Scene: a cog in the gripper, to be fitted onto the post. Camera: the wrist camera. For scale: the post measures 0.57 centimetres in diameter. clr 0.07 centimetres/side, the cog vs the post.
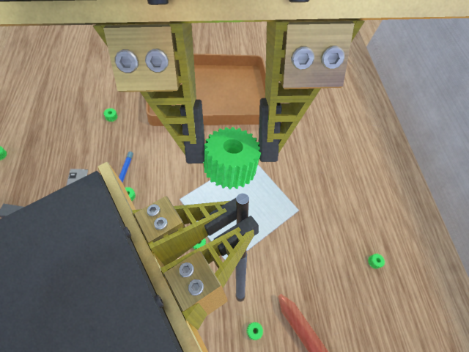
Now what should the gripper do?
Tilt the cog's tail end 7° left, pivoting on its leading end. Move the cog 5.1 mm right. Then push it straight on.
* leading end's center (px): (229, 168)
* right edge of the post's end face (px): (249, 198)
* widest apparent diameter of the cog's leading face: 47 px
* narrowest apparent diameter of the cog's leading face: 35 px
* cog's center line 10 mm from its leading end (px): (232, 150)
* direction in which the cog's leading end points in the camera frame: [-0.11, 0.62, 0.77]
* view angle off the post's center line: 35°
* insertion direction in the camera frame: [0.01, 0.63, 0.78]
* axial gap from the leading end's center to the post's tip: 20.4 mm
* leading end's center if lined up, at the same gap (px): (243, 168)
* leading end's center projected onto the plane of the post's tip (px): (230, 198)
